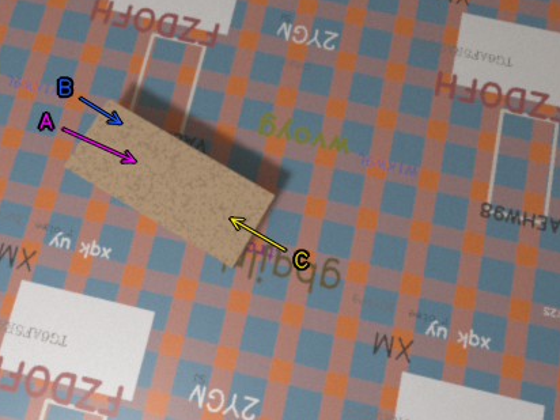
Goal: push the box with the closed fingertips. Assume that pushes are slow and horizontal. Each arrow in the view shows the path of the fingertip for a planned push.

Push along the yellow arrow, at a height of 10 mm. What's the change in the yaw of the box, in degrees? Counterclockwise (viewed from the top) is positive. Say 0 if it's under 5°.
0

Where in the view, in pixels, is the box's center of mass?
(172, 184)

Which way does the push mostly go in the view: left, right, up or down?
left

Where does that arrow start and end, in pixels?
From (285, 250) to (231, 218)
